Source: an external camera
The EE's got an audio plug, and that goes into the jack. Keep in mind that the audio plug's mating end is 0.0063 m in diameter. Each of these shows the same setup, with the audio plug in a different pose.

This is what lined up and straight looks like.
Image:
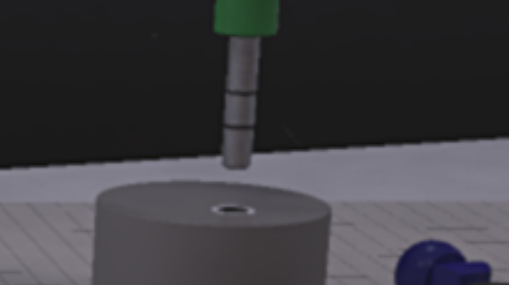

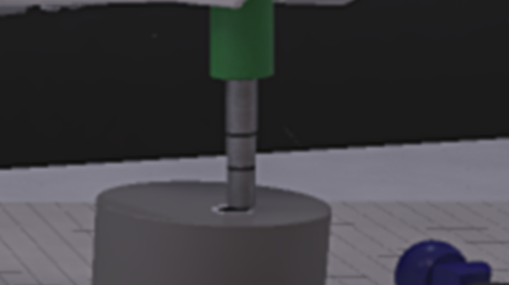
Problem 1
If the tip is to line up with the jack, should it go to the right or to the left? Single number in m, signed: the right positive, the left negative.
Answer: -0.002

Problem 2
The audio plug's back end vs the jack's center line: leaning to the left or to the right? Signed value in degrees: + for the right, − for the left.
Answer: -4
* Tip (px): (241, 208)
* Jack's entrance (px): (233, 210)
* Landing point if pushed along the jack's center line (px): (241, 209)

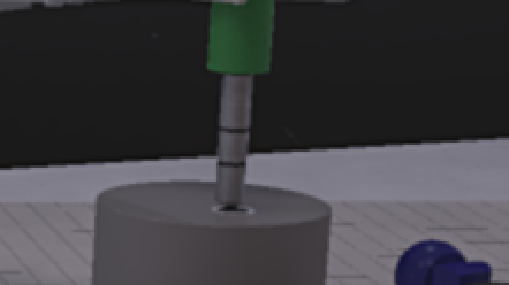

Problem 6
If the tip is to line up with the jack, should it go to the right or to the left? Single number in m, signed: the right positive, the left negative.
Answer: 0.001

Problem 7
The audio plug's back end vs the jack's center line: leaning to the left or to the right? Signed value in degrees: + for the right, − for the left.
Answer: 0
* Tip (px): (229, 204)
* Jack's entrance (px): (233, 210)
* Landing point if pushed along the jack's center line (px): (228, 209)

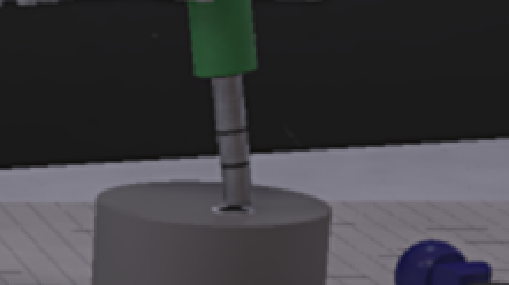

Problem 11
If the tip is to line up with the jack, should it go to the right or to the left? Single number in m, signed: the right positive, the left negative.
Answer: -0.001

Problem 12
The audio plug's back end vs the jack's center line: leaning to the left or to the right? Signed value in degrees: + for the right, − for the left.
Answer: -9
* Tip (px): (239, 206)
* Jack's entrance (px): (233, 210)
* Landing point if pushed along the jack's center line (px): (239, 210)

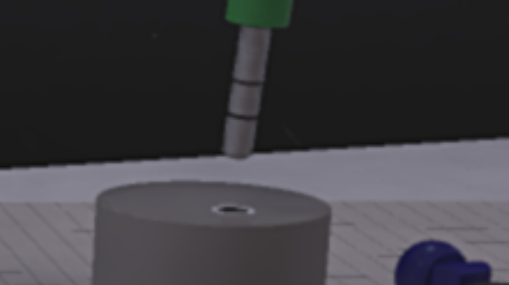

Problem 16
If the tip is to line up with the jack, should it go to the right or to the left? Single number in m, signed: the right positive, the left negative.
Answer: 0.000

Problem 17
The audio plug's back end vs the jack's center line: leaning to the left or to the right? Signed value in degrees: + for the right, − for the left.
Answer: 5
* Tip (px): (236, 157)
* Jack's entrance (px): (233, 210)
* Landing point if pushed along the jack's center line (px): (232, 211)

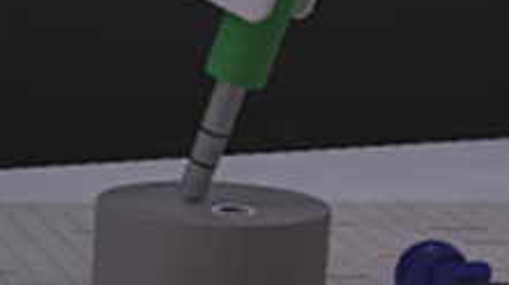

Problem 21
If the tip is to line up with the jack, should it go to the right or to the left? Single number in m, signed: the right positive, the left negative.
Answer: 0.010

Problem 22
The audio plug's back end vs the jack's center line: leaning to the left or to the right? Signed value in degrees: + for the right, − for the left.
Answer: 15
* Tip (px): (189, 199)
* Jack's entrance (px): (233, 210)
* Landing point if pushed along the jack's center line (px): (189, 202)

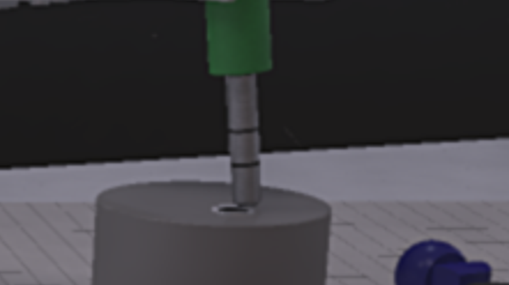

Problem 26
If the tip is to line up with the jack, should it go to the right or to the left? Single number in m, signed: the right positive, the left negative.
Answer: -0.003

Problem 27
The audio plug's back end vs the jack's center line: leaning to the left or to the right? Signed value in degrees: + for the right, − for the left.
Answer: -7
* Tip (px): (247, 205)
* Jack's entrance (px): (233, 210)
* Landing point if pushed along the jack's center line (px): (246, 209)
